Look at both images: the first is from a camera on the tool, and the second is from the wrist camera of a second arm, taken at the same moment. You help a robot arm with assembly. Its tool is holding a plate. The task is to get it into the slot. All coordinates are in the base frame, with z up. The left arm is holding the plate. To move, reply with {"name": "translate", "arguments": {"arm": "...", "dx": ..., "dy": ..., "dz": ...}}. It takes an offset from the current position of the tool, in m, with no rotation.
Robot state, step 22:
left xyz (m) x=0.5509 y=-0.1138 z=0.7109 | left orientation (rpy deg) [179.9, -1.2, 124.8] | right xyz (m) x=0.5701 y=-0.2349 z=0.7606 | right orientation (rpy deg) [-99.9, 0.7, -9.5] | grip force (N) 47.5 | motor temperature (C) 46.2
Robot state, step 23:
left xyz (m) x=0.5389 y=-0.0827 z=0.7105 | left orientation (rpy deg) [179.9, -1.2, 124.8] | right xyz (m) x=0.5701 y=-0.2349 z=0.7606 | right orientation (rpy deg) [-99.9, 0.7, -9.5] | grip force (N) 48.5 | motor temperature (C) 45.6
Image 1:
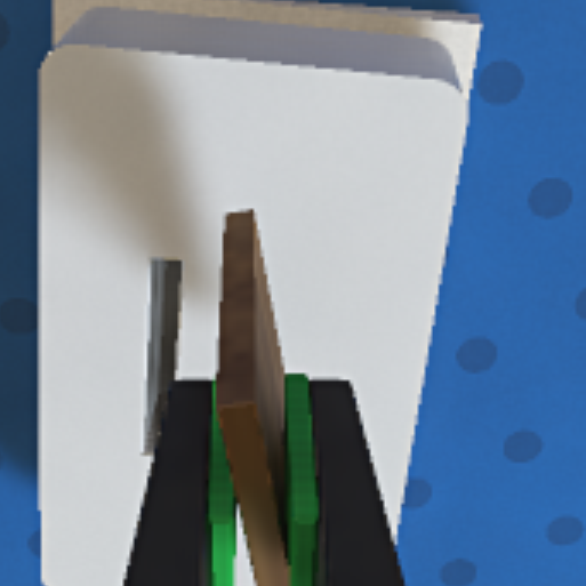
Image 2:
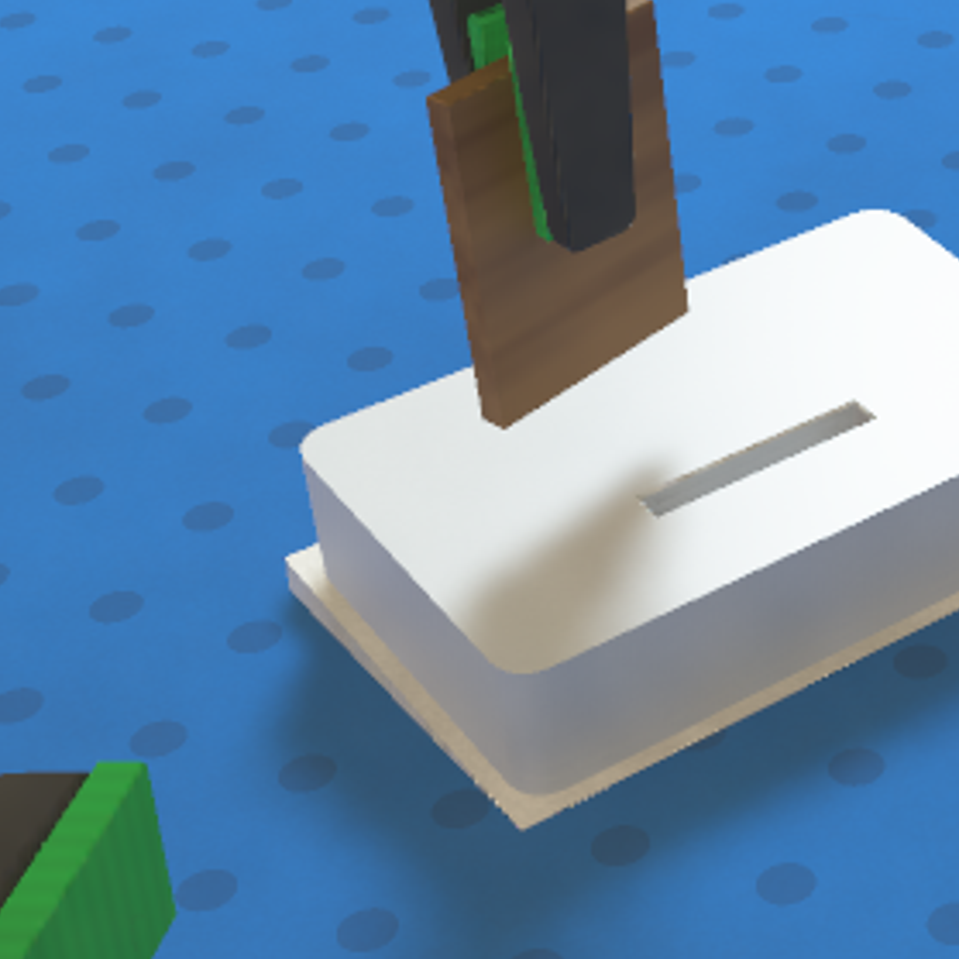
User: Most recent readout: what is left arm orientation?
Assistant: [179.9, -1.2, 124.8]
